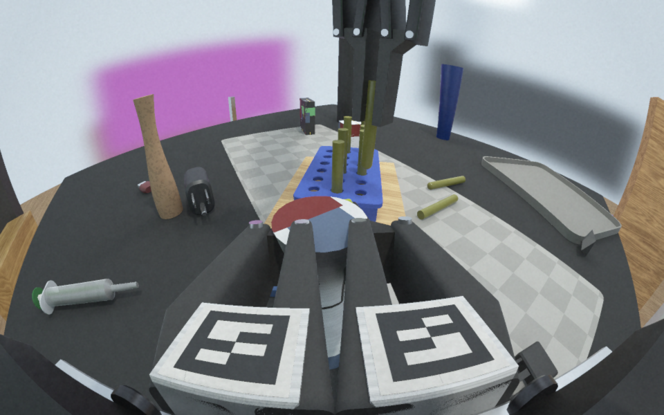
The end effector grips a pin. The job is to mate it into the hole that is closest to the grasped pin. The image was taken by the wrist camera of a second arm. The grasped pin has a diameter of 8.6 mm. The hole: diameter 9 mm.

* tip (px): (365, 169)
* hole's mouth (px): (360, 192)
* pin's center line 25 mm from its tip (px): (369, 136)
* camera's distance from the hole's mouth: 19.4 cm
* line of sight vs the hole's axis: 61.8°
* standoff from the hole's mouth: 20.4 mm
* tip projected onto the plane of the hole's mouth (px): (363, 193)

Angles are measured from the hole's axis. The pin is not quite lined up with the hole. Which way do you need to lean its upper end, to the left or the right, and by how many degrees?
To the left, 1.9°

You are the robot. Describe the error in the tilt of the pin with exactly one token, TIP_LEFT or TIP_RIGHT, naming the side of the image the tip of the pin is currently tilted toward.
TIP_LEFT

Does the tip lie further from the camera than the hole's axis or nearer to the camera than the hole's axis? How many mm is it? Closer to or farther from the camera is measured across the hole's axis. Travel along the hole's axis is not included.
1.5 mm nearer
